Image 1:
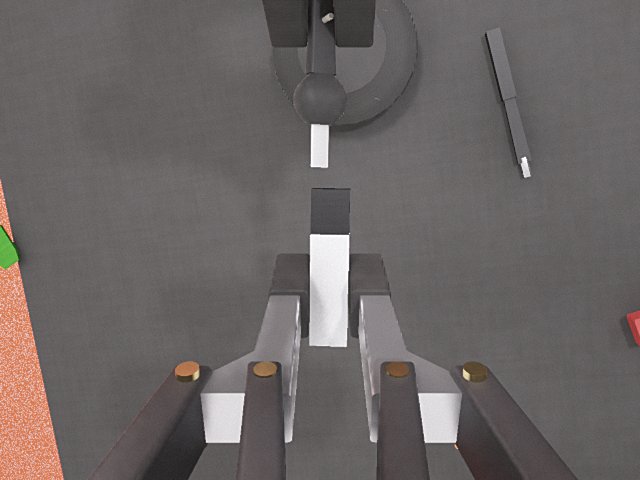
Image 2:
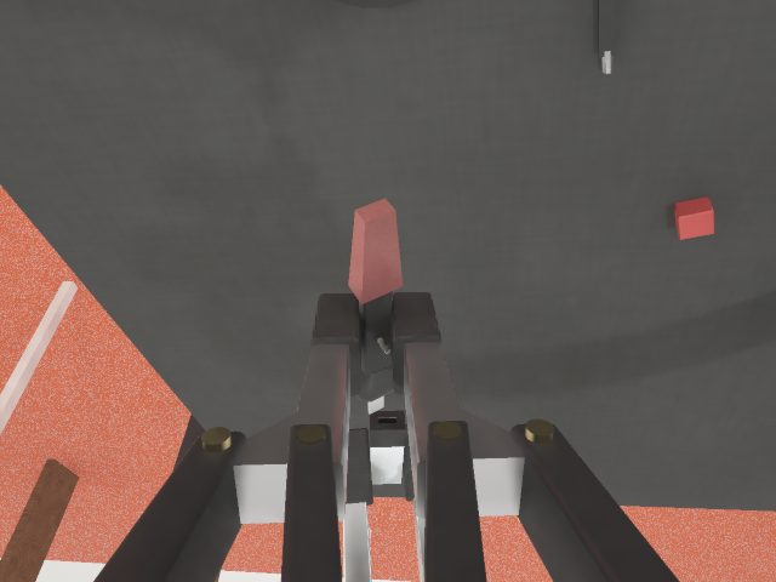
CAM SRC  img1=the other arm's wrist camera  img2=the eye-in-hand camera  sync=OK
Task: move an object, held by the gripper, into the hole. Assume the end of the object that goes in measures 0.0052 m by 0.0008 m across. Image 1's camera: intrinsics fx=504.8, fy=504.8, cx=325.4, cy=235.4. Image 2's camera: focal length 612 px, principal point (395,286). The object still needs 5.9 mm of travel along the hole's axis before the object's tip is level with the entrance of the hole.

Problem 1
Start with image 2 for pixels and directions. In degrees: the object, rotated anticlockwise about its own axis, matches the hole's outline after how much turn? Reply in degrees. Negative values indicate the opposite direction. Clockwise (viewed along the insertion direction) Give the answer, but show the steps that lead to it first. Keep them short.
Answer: Across its leading end, its midline runs from (368,413) to (383,405)
Matched to the hole, that would run from (367,409) to (384,409)
So it's rolled about 28° anticlockwise
Answer: -28
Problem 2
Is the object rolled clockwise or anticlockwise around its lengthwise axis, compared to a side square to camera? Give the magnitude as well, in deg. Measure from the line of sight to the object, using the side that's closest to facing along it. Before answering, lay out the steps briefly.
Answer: Across its leading end, its midline runs from (368,413) to (383,405)
Square to the camera, that would run from (367,409) to (384,409)
So it's rolled about 29° anticlockwise
Answer: Anticlockwise, 29°
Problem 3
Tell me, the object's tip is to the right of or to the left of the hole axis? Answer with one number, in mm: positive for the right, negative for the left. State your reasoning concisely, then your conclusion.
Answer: Leading end at (376,409), hole at (387,420)
Gap along the axis ≈ 5.9 mm
Pushed straight in, it lands at (376,418)
Its miss has a component of 11.2 px to the left
Scale that way ≈ 3.28 px/mm
Offset = 11.2 / 3.28 = 3.4 mm
Answer: -3.4
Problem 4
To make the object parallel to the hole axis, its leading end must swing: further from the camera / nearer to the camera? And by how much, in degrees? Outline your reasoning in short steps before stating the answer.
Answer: If it were straight, the object would be seen about 27° from end-on
It's seen about 28° from end-on
Its rear end leans 28 - 27 = 1° further from the camera, so its leading end points nearer to the camera
Answer: Further, 1°
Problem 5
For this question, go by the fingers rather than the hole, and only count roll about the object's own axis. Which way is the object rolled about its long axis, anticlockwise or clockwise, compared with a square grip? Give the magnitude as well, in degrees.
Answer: Anticlockwise, 28°
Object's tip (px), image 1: (319,167)
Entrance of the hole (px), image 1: (331,188)
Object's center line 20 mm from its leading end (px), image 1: (320,94)
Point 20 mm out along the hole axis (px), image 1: (332,115)
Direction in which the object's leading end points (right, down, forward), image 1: [-0.02, 0.99, 0.12]
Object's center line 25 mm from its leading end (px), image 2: (375,364)
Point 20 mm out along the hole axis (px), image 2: (388,388)
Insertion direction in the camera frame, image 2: [-0.02, 0.62, 0.79]
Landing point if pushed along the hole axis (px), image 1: (319,188)
